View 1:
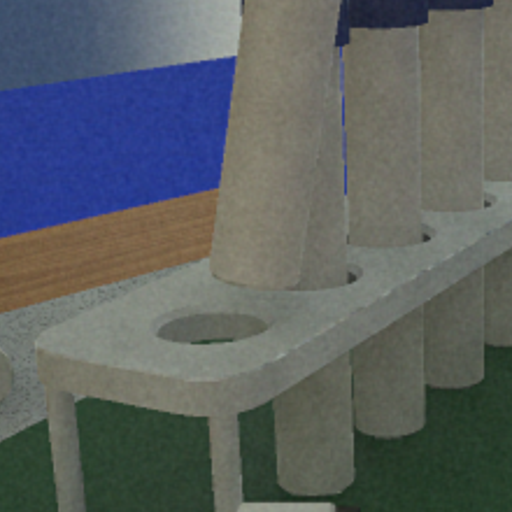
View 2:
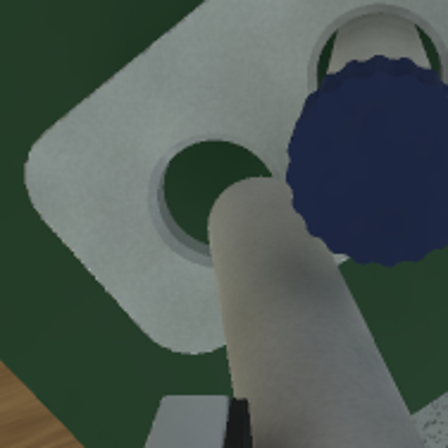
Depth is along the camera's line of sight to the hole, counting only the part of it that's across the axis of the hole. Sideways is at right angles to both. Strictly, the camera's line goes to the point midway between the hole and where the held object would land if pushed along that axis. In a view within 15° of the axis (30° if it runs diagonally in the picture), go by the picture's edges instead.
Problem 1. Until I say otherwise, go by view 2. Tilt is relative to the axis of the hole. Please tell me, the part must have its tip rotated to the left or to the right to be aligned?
To the right.
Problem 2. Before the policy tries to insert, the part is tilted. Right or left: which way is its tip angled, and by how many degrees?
Left, 11 degrees
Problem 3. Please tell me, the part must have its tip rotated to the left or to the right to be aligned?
To the right.
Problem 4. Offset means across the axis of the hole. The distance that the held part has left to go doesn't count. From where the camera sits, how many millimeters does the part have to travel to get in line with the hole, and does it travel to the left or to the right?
7.9 mm, to the left
